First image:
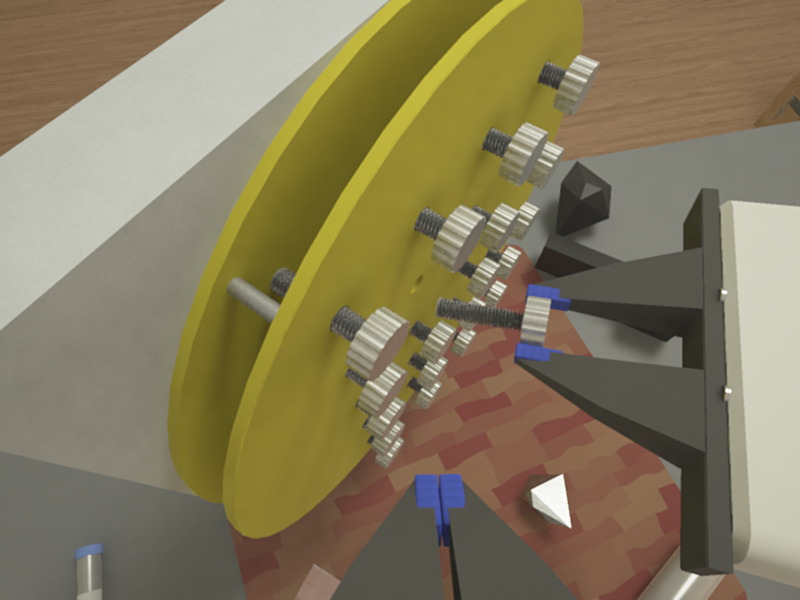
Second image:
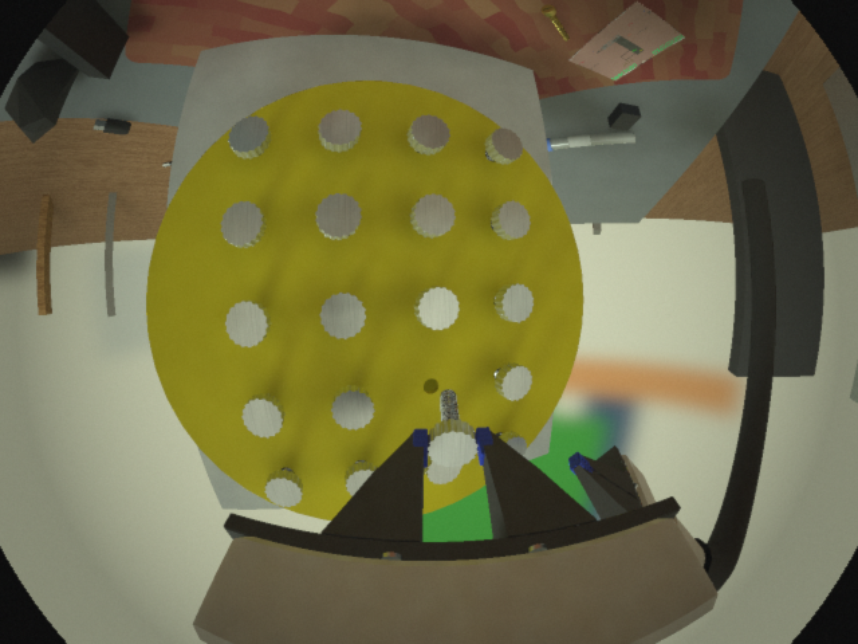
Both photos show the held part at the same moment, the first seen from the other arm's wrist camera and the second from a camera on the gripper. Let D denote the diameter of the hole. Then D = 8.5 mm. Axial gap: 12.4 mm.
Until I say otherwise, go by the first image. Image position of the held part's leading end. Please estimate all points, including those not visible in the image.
(437, 307)
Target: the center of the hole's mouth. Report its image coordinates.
(417, 284)
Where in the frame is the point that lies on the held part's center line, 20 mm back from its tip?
(490, 316)
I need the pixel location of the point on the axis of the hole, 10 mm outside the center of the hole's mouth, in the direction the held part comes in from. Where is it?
(438, 296)
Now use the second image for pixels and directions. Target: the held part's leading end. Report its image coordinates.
(448, 395)
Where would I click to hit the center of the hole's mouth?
(431, 386)
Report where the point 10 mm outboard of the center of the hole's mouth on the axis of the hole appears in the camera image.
(437, 392)
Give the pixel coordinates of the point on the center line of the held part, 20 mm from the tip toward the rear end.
(450, 420)
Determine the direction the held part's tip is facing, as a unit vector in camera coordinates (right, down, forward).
[0.01, -0.31, 0.95]
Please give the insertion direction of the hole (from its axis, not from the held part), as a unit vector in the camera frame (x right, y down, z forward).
[-0.30, -0.12, 0.95]
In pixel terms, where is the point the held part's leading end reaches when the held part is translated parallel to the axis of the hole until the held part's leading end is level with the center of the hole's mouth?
(439, 387)
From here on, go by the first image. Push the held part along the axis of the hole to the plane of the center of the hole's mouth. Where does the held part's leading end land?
(410, 290)
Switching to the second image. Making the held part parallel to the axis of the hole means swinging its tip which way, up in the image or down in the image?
down
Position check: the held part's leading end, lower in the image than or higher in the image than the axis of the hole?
lower
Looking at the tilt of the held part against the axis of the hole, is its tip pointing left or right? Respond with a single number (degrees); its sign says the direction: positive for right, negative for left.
18
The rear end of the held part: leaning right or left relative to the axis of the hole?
left
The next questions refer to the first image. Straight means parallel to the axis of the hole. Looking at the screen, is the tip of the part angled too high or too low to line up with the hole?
Too low
